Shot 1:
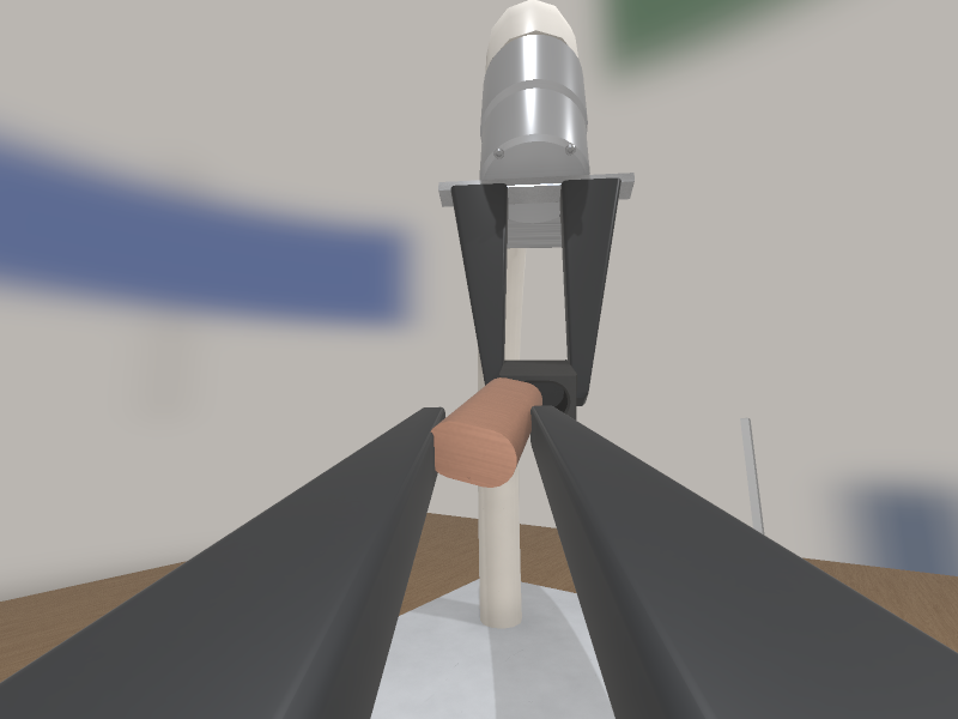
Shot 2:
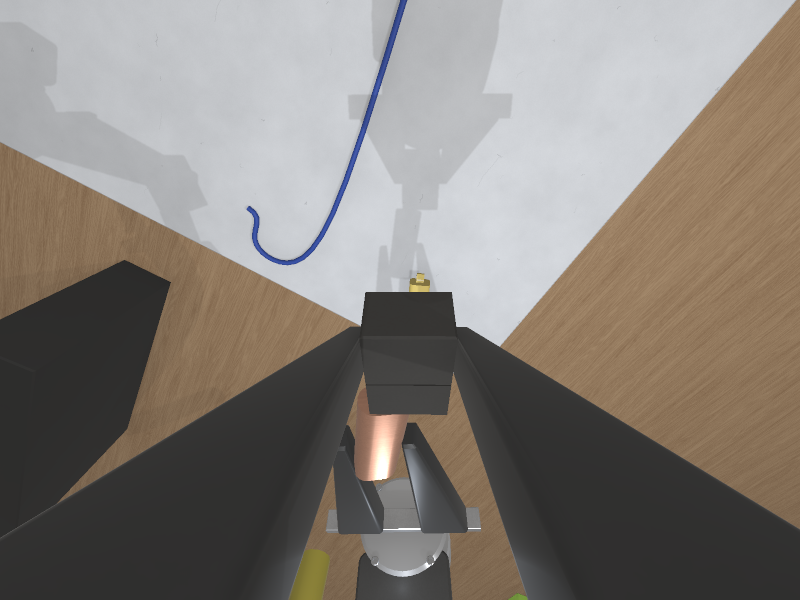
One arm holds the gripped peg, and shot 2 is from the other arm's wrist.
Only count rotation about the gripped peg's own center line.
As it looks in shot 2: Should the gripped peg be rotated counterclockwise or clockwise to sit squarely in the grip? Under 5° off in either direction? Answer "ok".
Clockwise
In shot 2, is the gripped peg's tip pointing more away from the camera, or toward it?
Toward
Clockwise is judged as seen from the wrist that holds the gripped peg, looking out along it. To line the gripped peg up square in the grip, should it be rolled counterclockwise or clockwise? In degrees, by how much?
Counterclockwise, 11°
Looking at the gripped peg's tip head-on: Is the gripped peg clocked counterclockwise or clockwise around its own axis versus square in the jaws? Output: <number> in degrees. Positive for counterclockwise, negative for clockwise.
11
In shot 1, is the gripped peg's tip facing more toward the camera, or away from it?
Away
